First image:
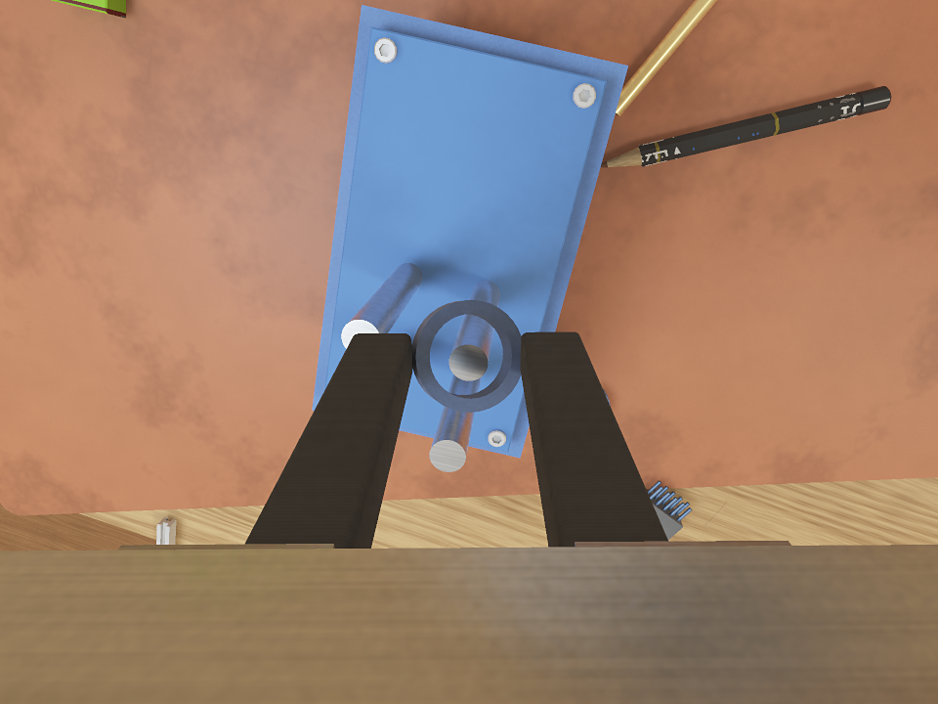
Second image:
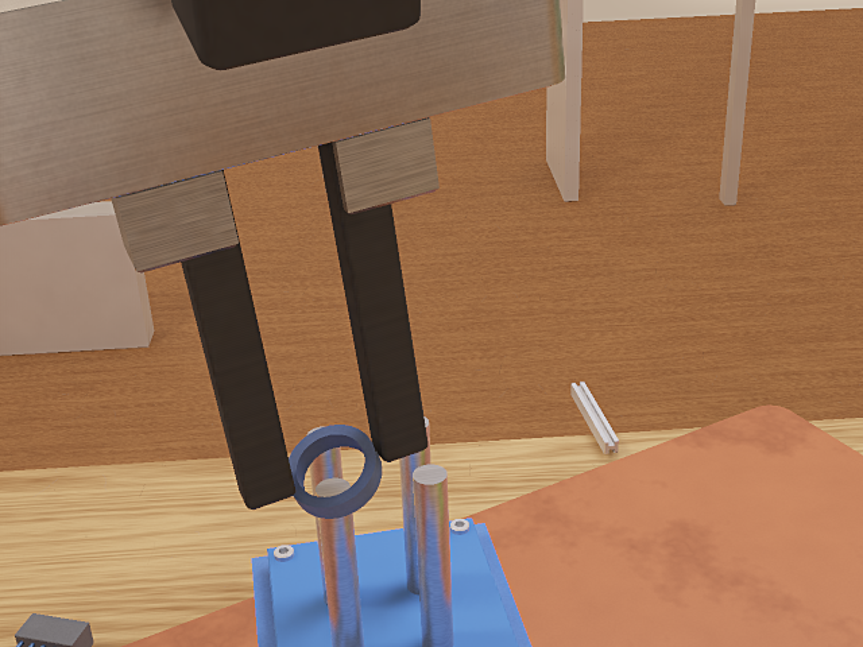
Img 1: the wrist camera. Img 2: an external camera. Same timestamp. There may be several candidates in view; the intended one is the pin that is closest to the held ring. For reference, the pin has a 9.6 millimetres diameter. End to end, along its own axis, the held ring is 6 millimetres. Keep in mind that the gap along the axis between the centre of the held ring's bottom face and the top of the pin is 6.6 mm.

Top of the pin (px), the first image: (468, 362)
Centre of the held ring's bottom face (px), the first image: (464, 354)
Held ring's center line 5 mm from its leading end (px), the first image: (469, 356)
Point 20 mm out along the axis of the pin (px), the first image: (459, 398)
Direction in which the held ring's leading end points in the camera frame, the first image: [-0.27, -0.05, 0.96]
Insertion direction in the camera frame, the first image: [0.08, -0.36, 0.93]
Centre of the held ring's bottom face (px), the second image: (337, 477)
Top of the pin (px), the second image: (333, 488)
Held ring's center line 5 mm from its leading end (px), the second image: (331, 467)
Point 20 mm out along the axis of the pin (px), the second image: (327, 426)
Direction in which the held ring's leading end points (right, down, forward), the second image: [0.23, 0.60, 0.77]
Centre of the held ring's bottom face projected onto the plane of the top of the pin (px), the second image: (339, 497)
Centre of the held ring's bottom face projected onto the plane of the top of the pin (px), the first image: (467, 344)
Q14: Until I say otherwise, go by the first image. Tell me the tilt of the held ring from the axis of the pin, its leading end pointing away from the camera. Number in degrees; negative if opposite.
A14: +22.6
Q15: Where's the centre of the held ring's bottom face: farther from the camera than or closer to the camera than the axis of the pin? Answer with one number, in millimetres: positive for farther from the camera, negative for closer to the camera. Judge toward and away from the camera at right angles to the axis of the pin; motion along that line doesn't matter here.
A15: -4.5
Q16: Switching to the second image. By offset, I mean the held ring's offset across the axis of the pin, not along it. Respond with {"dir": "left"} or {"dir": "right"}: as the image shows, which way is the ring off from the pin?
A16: {"dir": "right"}
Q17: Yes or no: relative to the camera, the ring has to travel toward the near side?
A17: No
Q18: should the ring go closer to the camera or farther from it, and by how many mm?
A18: farther from the camera, 4.4 mm
